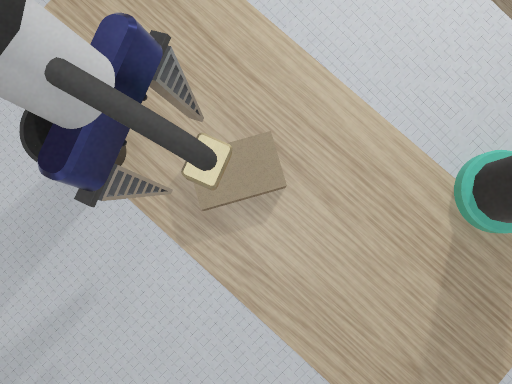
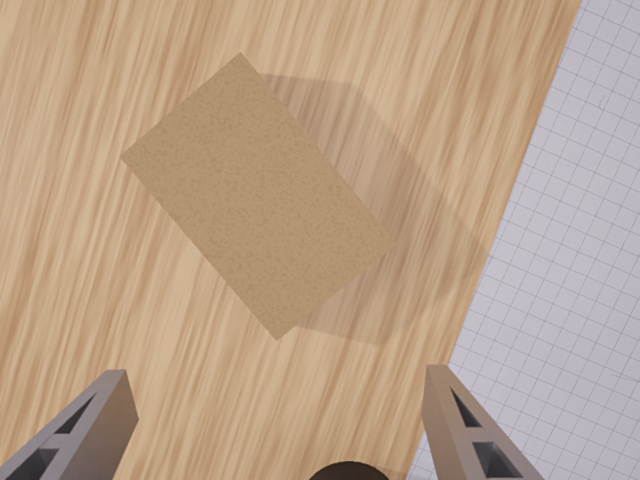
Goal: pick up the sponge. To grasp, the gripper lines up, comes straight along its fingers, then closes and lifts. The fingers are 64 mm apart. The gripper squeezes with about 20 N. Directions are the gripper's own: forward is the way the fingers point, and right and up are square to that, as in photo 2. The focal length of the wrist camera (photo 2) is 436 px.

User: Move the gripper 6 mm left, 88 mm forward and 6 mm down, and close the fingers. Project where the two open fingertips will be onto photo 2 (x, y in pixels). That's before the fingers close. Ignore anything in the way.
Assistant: (203, 246) and (360, 243)

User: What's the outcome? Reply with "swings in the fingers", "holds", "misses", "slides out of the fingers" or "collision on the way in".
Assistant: collision on the way in

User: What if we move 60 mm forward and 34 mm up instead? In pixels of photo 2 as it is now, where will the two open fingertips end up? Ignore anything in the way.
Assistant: (185, 170) and (390, 166)

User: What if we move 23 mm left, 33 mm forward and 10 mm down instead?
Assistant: (103, 340) and (318, 336)
